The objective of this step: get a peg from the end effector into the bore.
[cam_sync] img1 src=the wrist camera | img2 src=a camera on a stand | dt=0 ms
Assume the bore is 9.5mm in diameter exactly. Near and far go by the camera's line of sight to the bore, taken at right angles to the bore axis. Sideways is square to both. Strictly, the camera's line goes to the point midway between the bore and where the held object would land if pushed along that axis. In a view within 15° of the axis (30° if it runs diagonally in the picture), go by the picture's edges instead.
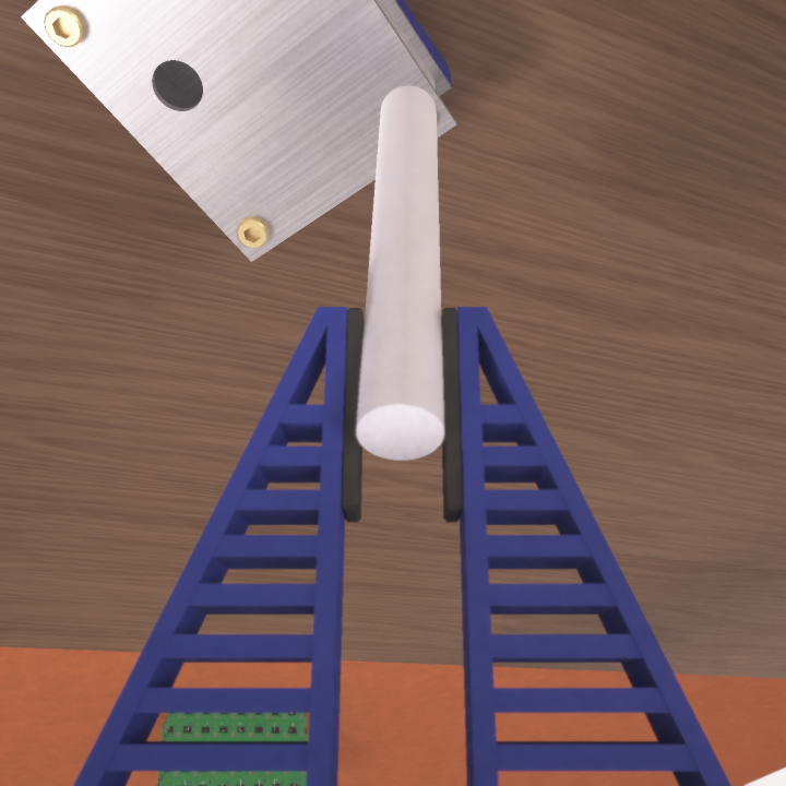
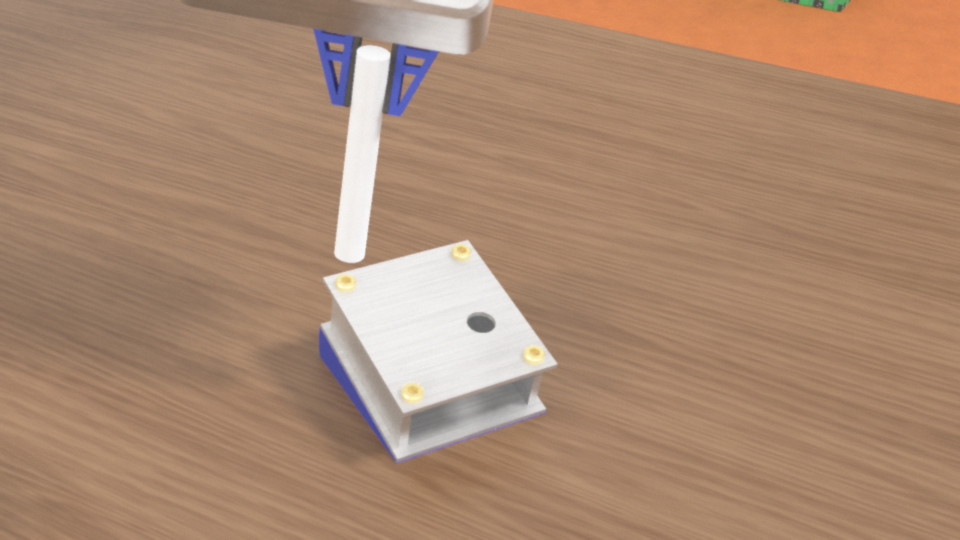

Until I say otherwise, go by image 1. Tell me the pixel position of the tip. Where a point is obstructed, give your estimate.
(408, 112)
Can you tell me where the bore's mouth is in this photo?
(177, 86)
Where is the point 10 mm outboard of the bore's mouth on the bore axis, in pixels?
(164, 104)
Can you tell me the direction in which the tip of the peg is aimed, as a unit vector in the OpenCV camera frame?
[0.02, -0.73, 0.69]
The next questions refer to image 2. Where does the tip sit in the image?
(349, 253)
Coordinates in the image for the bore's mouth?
(481, 322)
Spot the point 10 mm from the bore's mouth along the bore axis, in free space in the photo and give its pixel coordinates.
(485, 300)
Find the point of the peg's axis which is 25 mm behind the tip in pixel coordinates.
(357, 184)
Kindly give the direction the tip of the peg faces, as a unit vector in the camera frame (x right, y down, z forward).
[-0.16, 0.81, 0.57]
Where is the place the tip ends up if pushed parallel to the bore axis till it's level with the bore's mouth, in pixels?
(345, 304)
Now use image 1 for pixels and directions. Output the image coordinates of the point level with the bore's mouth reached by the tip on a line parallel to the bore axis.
(407, 69)
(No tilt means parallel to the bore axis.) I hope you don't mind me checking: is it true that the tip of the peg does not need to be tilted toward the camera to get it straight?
Yes
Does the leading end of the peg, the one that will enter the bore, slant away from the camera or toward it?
toward
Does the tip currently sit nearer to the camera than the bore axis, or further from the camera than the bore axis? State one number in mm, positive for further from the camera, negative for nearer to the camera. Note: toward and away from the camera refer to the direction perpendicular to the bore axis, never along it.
-20.4
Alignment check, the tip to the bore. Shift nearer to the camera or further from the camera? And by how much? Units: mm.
20.4 mm further
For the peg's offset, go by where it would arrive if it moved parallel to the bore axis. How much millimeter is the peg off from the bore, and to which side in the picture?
38.1 mm to the right
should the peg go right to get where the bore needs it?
no
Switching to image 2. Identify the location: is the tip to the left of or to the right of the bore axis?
left
